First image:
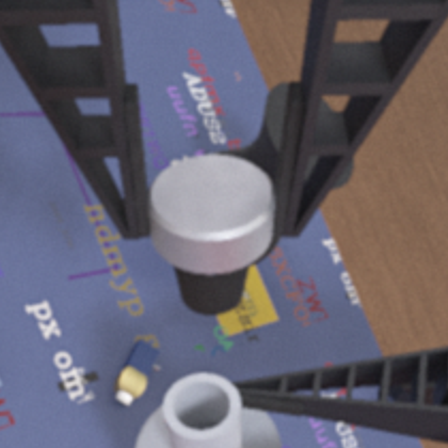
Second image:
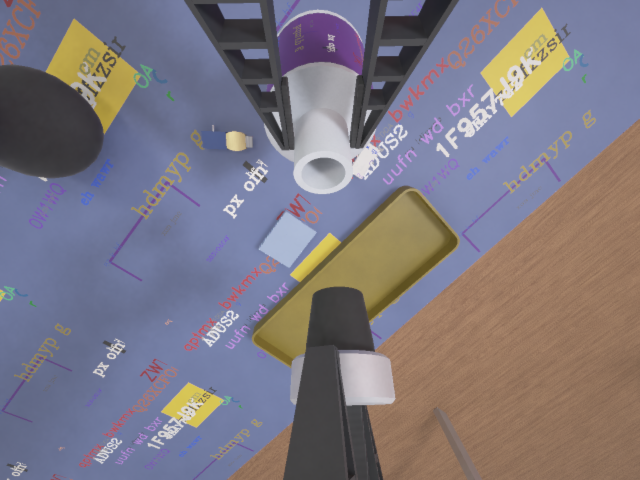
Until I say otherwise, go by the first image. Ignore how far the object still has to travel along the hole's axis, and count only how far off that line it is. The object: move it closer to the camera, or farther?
Farther

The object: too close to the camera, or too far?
Too close

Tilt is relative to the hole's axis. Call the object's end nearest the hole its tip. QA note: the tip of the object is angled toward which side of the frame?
Left

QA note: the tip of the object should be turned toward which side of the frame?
Right

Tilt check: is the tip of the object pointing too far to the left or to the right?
left

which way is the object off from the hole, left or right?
right

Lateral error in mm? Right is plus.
6 mm
